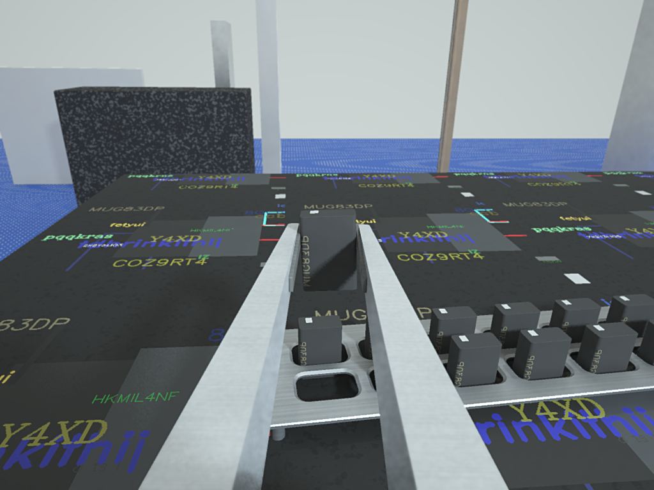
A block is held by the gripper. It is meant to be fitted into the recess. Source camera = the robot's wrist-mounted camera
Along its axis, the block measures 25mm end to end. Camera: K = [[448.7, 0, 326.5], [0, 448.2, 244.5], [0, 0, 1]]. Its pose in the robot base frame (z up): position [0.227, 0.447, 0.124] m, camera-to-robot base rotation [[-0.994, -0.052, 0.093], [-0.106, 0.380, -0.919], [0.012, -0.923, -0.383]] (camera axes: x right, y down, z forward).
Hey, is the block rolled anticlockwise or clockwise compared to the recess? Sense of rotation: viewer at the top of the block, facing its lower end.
clockwise

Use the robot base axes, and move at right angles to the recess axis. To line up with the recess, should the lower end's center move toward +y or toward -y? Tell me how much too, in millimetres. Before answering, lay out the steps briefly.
Move to the right ≈ -0.6 mm, along [-1.00, -0.09, 0.00]
Move away from the viewer ≈ 4.8 mm, along [0.09, -1.00, 0.00]
y: -0.6 × -0.09 + 4.8 × -1.0 = -4.7 mm
=> -y, 4.7 mm

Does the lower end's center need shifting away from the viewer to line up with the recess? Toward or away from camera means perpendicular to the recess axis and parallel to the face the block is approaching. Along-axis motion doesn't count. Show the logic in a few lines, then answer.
Lower end at [330, 285], recess at [326, 384]
Gap along the axis ≈ 44.6 mm
Pushed straight in, it lands at [328, 393]
Its miss has a component of 8.7 px toward the viewer
Scale that way ≈ 1.82 px/mm
Offset = 8.7 / 1.82 = 4.8 mm
=> yes

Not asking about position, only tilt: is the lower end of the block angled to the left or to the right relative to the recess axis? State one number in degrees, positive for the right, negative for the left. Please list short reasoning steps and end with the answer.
Lower end at [330, 285]
20 mm back along its center line: [328, 226]
If it were straight, that would be at [331, 228]
The difference has a component of 2.9 px to the left
At about 3.18 px/mm, that's 2.9 / 3.18 = 0.9 mm
Its top leans asin(0.9 / 20) = 3° that way, so its lower end points to the right
=> 3

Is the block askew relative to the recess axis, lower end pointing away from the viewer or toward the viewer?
toward

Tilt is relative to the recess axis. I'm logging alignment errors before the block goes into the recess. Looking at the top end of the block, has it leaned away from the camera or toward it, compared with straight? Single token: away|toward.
away

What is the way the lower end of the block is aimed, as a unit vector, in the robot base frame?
[-0.05, 0.08, -1.00]

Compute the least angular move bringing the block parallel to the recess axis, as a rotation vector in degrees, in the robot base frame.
[-5, -3, 0]
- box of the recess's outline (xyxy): [295, 370, 358, 399]
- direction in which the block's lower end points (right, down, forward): [0.03, 0.95, 0.30]
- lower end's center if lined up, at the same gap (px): [328, 278]
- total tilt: 6 degrees
